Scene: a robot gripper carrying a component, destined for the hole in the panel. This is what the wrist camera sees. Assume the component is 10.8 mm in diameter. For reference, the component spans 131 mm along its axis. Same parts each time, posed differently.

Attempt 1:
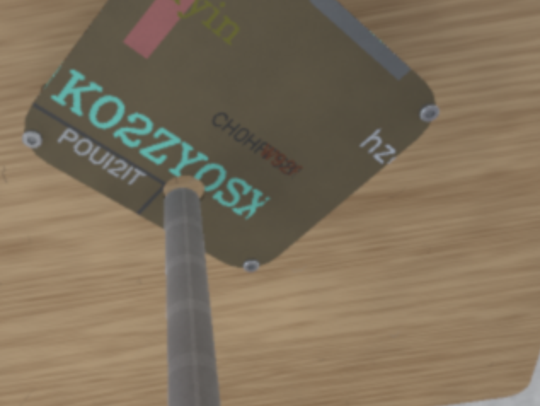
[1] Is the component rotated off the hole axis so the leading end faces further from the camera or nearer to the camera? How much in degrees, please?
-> 0°

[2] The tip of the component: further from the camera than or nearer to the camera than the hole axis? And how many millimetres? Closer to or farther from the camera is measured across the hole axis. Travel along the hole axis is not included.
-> nearer, 3 mm

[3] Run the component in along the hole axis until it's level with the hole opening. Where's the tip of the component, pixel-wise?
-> [180, 184]

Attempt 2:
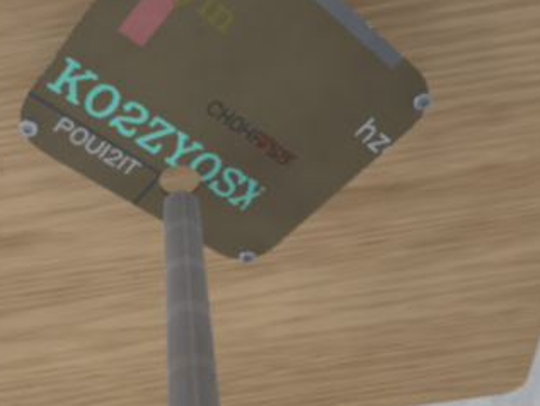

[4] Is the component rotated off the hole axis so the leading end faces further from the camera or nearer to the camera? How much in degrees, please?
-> 0°

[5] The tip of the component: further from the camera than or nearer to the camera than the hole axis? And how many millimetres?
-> 0 mm

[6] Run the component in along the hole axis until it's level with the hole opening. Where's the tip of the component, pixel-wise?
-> [179, 182]

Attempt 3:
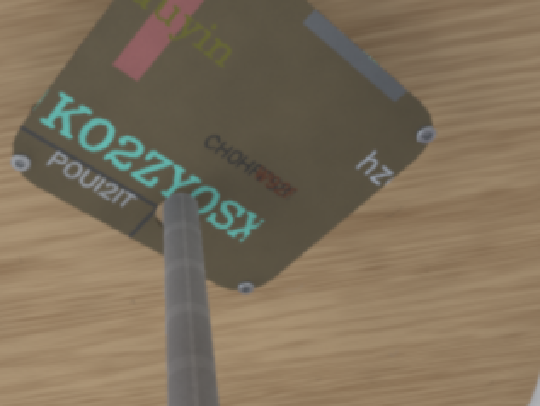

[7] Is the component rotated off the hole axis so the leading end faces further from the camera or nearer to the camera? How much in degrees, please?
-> further, 1°

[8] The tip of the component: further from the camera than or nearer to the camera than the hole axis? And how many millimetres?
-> nearer, 5 mm

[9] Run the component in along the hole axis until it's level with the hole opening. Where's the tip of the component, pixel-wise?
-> [180, 203]

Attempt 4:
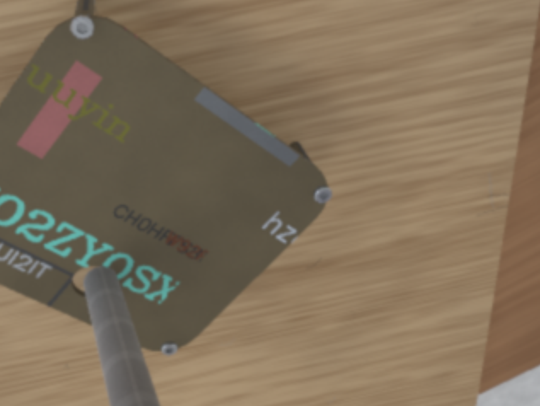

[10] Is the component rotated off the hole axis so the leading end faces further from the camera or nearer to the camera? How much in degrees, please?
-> further, 11°

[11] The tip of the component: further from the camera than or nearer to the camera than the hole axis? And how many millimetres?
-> nearer, 2 mm

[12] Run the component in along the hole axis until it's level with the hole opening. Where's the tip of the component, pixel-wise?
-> [100, 278]

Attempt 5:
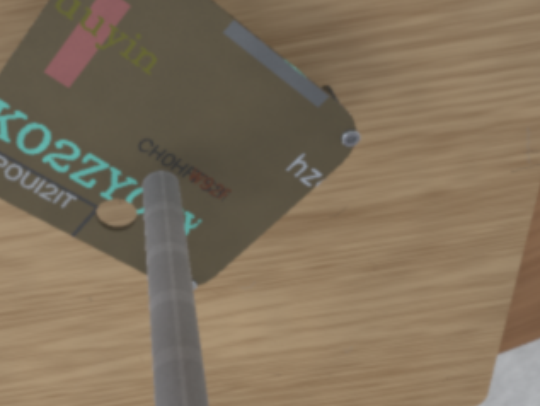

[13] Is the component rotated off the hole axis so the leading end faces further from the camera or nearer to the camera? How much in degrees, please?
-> nearer, 4°

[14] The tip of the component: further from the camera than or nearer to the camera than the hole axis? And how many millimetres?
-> nearer, 20 mm

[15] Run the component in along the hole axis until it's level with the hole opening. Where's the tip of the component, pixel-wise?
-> [160, 167]

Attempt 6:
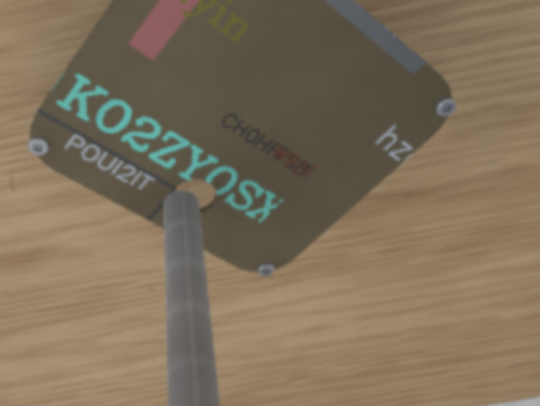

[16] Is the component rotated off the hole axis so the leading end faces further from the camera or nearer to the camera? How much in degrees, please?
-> 0°

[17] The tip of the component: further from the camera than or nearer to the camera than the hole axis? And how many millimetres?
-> nearer, 1 mm

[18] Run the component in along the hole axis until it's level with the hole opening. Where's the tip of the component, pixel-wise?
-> [180, 195]

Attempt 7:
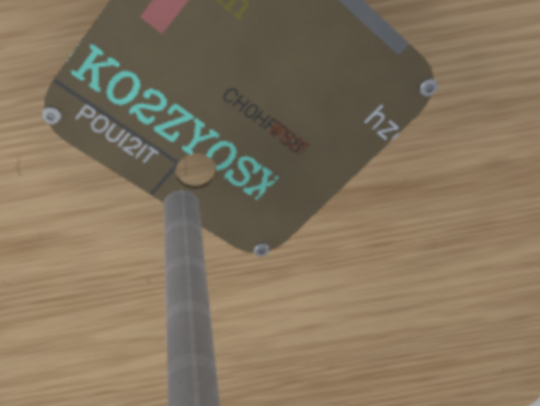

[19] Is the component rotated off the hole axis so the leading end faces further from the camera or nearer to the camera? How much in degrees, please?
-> nearer, 5°

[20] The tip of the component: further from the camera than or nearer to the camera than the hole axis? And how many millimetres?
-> further, 1 mm

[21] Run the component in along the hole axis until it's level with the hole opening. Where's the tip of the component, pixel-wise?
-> [178, 176]

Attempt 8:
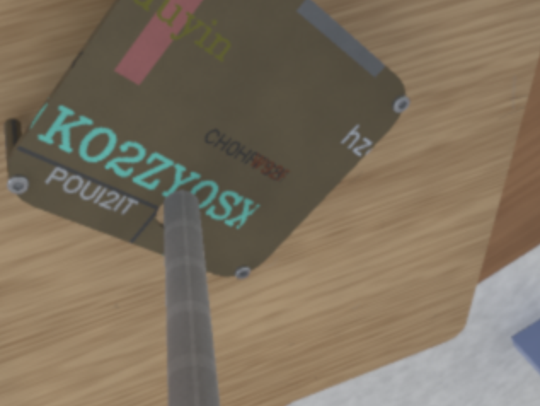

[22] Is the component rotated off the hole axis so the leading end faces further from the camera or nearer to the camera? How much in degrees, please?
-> further, 6°

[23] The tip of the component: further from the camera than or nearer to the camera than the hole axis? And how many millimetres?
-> nearer, 4 mm

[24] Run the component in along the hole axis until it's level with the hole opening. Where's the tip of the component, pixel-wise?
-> [179, 201]
